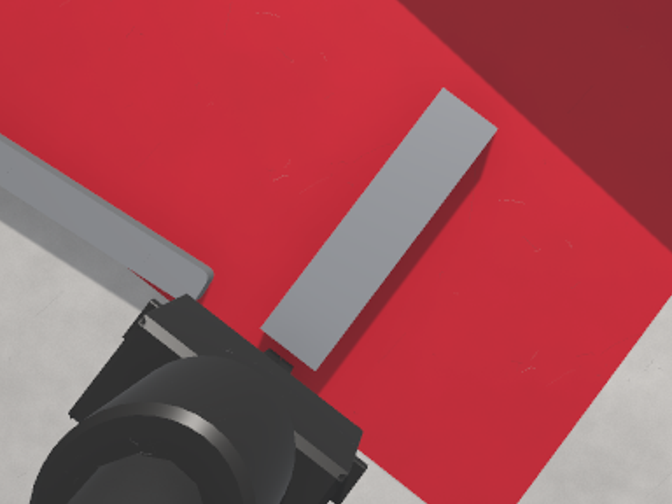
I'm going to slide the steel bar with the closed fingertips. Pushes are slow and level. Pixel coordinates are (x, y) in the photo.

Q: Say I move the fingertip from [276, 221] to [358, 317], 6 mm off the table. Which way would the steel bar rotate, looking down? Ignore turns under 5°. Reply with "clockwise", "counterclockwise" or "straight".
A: counterclockwise
